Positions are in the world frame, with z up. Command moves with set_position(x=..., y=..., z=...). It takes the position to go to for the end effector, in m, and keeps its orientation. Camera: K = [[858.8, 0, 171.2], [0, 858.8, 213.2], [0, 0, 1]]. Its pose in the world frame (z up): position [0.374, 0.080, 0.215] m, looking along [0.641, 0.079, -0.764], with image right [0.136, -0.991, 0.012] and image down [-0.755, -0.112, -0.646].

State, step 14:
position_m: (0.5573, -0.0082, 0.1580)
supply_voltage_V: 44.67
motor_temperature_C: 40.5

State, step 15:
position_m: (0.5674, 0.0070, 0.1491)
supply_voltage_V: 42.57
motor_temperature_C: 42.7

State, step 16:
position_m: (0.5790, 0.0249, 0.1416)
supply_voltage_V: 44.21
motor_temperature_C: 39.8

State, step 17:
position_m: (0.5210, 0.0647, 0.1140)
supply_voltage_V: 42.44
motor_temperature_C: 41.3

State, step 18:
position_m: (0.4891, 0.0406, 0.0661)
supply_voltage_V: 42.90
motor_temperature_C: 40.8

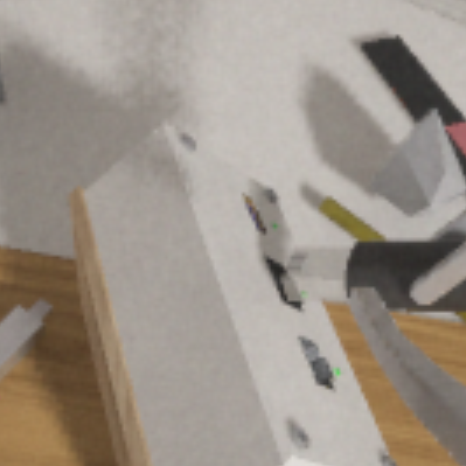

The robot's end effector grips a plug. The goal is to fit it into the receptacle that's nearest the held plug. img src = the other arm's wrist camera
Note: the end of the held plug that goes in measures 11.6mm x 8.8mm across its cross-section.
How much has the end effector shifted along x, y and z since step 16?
(-0.0899, 0.0157, -0.0755)
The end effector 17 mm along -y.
set_position(x=0.4891, y=0.0236, z=0.0661)
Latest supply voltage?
42.90 V
